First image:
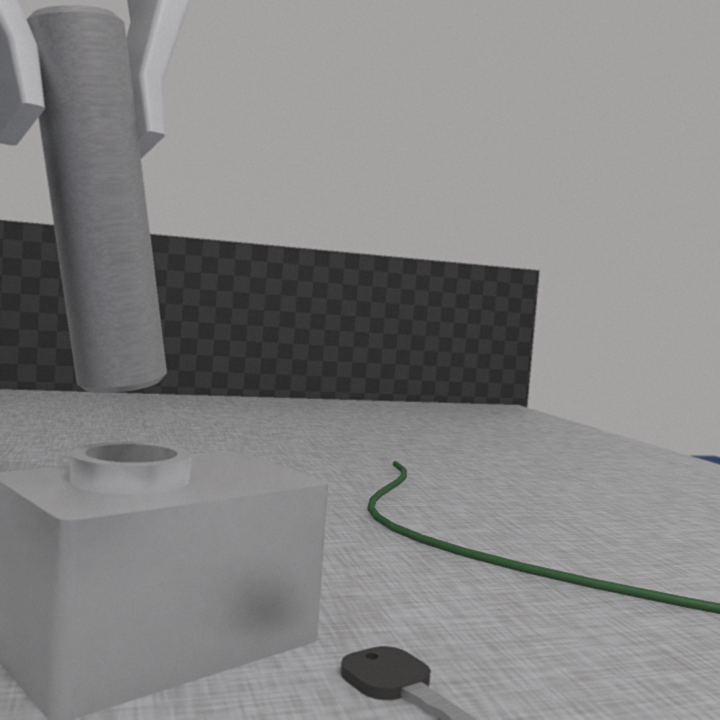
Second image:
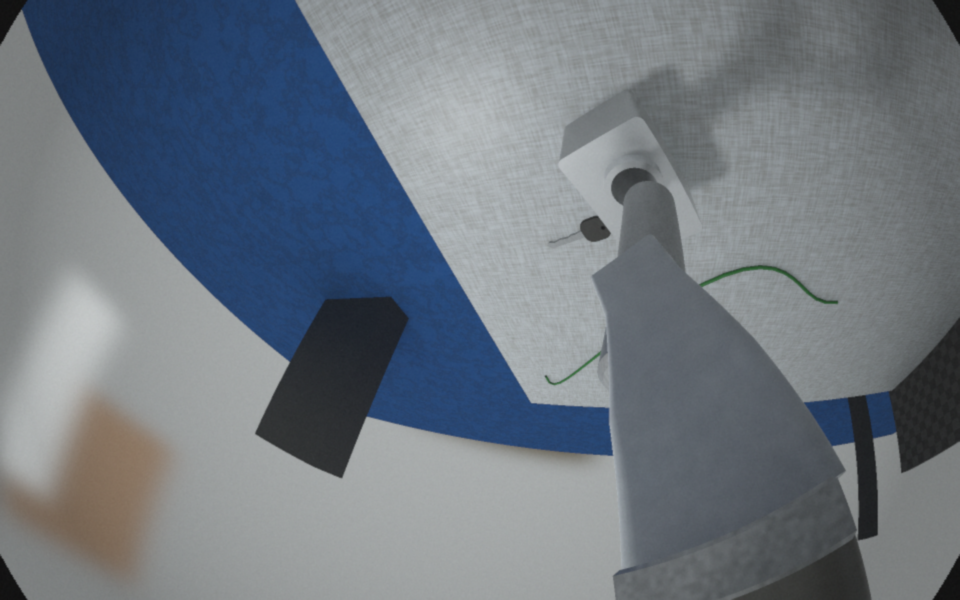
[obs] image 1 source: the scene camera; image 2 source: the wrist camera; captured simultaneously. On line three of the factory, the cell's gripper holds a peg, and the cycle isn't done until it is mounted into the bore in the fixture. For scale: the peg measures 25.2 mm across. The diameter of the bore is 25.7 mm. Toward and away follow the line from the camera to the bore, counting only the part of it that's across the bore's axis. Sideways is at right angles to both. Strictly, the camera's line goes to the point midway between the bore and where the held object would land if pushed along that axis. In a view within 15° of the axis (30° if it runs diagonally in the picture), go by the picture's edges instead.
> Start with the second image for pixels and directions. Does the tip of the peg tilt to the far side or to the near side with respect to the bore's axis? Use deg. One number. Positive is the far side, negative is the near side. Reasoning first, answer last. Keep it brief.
If it were straight, the peg would be seen about 36° from end-on
It's seen about 25° from end-on
Its rear end leans 36 - 25 = 11° to the near side, so its tip points to the far side
=> +11
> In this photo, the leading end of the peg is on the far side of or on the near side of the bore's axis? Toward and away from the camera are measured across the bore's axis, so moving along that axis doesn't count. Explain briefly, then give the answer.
The second image: tip at (649, 203), bore at (634, 188)
The first image: tip at (123, 383), bore at (132, 452)
Let g be the gap along the axis, d the offset away from the second image's camera, and s the offset to the right in the second image
s ≈ 6.2 mm
In the second image it looks 8.0 mm out along the axis: 0.54 g + 0.84 d - 0.03 s = 8.0
In the first image it looks 20.0 mm out along the axis: 0.98 g + 0.02 d + 0.2 s = 20.0
Solving: g = 19.2 mm, d = -2.6 mm
=> Near side
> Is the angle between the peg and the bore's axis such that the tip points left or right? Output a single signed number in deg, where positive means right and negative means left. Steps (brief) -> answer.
Tip at (649, 203)
20 mm back along its center line: (650, 223)
If it were straight, that would be at (653, 230)
The difference has a component of 3.0 px left
At about 2.22 px/mm, that's 3.0 / 2.22 = 1.4 mm
Its rear end leans asin(1.4 / 20) = 4° that way, so its tip points right
=> +4
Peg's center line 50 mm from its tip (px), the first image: (100, 210)
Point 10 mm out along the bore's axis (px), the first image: (133, 418)
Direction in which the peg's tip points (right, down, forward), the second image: [0.39, -0.66, 0.65]
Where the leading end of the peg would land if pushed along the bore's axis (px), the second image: (645, 182)
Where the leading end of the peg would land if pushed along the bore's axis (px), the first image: (120, 448)
